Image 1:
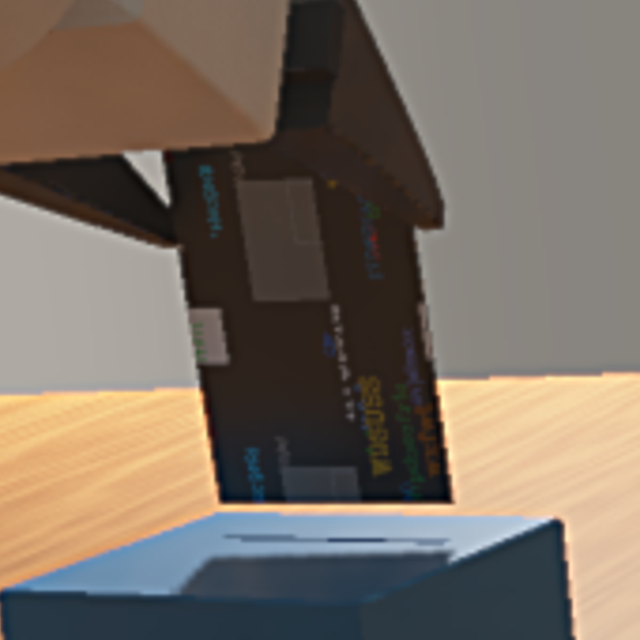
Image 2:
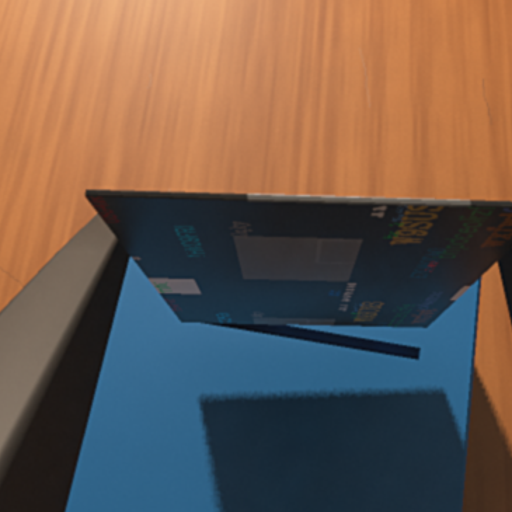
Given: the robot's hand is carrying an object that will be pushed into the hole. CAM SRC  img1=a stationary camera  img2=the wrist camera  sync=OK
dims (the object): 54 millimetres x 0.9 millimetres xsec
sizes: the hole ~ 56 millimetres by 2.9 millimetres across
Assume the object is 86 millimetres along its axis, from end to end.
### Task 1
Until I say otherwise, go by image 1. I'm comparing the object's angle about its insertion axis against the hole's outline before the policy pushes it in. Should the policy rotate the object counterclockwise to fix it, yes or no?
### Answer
No.
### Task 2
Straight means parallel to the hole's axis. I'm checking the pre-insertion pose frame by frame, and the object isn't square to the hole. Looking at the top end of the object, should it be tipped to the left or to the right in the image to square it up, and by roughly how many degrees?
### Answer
To the right, about 3°
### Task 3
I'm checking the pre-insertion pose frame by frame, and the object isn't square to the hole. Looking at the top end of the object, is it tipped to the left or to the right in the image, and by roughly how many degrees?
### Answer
To the left, about 3°
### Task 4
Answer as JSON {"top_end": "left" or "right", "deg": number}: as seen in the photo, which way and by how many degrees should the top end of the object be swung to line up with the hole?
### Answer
{"top_end": "right", "deg": 3}
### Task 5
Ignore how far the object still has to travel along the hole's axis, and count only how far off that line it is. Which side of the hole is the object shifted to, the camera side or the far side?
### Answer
The camera side, 0.8 mm.
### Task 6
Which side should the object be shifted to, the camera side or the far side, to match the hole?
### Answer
The far side, 0.8 mm.
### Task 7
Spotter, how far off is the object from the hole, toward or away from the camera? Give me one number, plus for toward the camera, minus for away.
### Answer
+0.8 mm
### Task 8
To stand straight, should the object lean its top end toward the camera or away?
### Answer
away
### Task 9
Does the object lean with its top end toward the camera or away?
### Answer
toward
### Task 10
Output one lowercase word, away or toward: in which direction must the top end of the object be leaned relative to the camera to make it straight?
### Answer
away
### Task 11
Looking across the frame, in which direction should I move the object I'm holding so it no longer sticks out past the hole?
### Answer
To the left.
